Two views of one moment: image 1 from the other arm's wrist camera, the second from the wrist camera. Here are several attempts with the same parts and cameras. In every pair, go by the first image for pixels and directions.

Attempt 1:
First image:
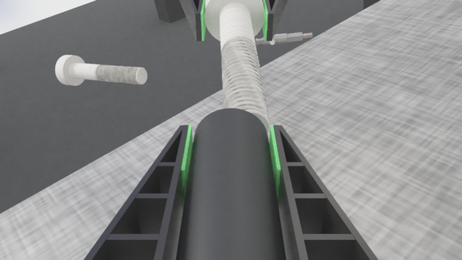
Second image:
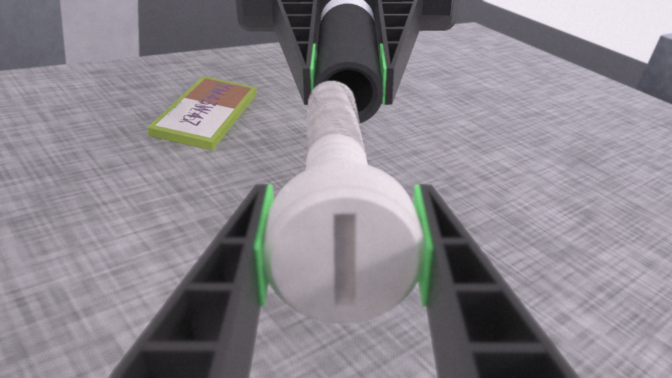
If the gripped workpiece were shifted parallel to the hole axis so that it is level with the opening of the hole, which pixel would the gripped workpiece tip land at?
(248, 139)

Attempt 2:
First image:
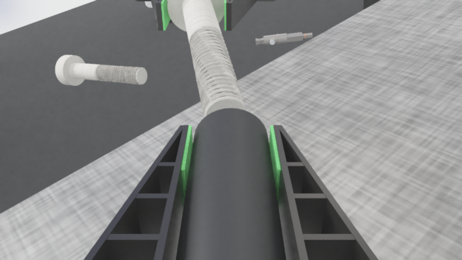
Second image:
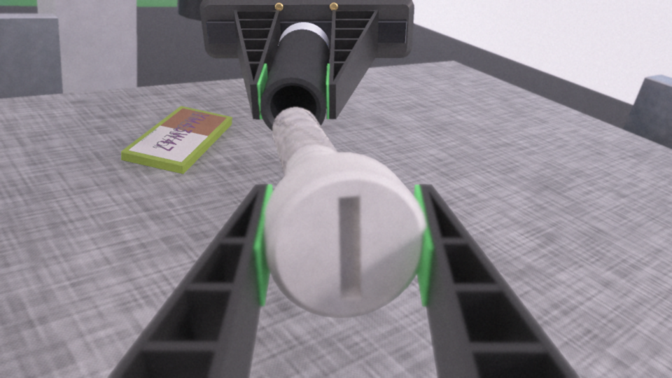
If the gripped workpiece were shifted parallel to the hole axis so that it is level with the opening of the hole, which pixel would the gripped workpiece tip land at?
(225, 140)
